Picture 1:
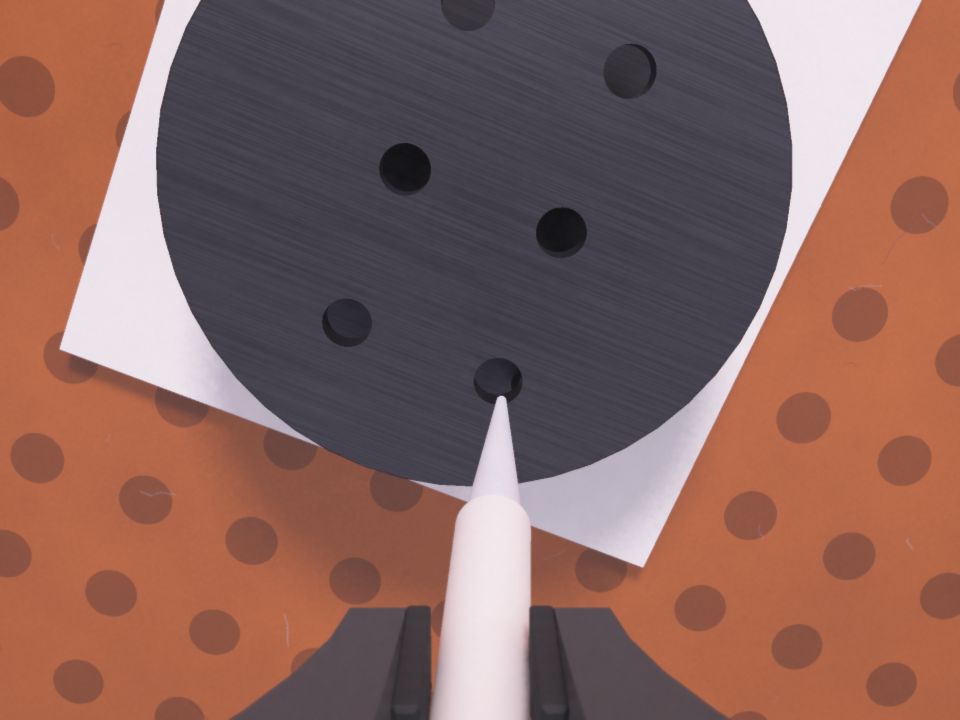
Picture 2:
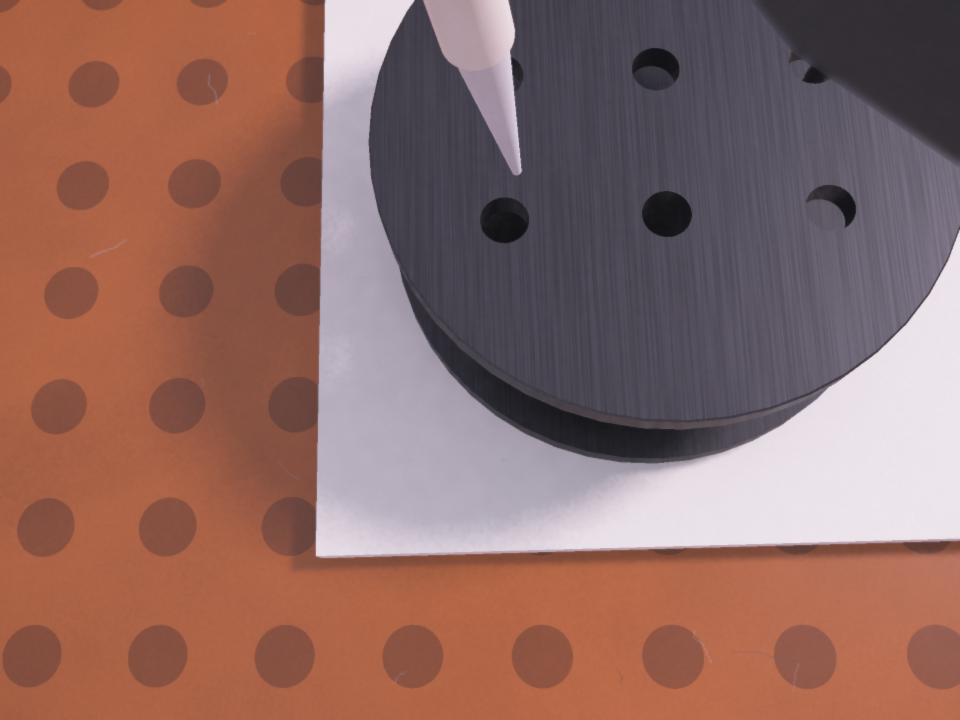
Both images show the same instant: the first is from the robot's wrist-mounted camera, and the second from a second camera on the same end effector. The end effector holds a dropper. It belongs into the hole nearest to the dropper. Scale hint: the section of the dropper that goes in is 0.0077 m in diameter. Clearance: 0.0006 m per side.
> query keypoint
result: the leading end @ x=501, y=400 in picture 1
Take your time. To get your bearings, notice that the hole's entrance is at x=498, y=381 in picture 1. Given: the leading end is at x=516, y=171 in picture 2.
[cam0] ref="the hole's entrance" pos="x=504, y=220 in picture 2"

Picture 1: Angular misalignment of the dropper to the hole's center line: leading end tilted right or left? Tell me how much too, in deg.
right, 3°

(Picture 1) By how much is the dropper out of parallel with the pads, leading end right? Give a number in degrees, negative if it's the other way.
+3

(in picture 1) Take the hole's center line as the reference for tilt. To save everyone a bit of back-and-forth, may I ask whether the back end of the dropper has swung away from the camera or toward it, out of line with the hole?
Away

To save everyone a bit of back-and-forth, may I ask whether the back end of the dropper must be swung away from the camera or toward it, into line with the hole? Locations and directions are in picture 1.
Toward

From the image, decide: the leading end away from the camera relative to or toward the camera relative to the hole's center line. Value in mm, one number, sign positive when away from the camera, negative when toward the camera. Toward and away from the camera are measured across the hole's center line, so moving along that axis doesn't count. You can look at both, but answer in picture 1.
-2.4

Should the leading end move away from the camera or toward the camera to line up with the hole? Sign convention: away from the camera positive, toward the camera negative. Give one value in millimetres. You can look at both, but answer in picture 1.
+2.4

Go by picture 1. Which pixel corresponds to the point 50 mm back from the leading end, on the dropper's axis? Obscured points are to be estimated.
x=489, y=574

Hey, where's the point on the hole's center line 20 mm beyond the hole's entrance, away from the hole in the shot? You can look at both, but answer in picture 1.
x=499, y=416

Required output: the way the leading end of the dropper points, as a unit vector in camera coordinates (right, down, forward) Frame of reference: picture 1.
[0.05, -0.37, 0.93]

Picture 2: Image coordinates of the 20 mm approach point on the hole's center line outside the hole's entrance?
x=502, y=172

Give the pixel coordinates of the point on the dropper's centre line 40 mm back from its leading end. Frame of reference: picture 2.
x=476, y=34

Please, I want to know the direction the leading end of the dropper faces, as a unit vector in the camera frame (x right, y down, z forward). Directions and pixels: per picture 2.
[0.16, 0.25, 0.96]

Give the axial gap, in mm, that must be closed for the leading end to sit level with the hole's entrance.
18.8 mm

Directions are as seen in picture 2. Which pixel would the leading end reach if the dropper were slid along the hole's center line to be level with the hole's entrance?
x=517, y=216

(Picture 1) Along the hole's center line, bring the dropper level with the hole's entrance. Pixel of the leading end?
x=499, y=368
